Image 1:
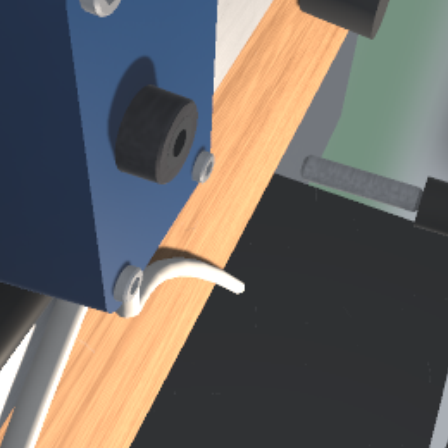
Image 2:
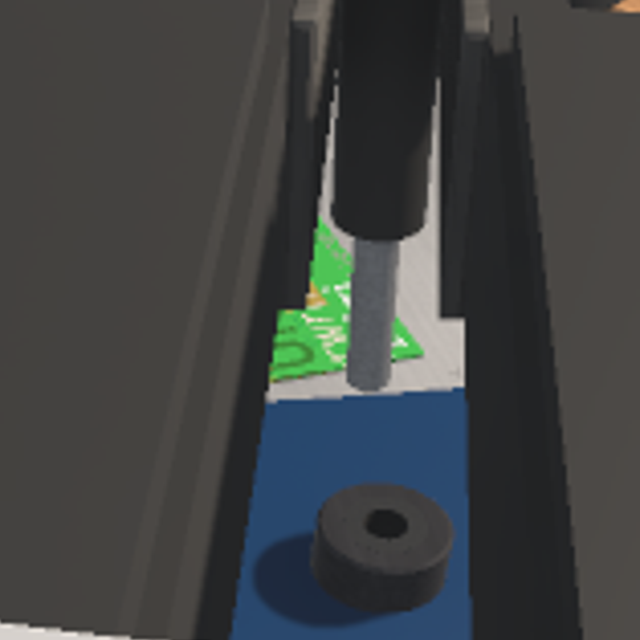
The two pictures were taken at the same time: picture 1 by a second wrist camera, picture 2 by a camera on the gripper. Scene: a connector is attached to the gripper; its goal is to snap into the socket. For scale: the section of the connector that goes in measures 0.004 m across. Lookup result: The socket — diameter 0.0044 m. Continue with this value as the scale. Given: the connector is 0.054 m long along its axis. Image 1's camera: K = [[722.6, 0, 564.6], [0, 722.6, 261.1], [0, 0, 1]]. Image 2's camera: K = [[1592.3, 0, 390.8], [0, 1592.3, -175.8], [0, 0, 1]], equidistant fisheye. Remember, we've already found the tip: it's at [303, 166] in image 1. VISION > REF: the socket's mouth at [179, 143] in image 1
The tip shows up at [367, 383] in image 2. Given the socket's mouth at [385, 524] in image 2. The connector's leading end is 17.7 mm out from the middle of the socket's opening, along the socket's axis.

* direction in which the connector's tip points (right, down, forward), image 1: [-0.94, -0.28, -0.19]
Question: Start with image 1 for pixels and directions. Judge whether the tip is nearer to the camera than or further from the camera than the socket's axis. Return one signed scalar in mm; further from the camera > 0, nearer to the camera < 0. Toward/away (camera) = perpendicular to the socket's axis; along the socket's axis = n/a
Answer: -2.6
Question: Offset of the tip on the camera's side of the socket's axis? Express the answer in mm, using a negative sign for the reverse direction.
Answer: 2.6
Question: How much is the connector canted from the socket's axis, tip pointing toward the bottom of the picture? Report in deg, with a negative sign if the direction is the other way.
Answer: 3
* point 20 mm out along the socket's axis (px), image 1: [314, 189]
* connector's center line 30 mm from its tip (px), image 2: [386, 91]
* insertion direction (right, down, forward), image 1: [-0.92, -0.32, -0.23]
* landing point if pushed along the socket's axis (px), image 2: [346, 525]
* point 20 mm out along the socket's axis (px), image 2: [412, 363]
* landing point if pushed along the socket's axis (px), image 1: [180, 122]
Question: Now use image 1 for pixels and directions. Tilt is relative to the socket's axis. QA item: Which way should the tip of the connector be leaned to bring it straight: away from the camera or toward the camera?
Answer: The tip should be leaned 2° toward the camera.
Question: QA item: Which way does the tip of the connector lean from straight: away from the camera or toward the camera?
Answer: The tip leans 2° away from the camera.
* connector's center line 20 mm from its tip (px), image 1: [433, 204]
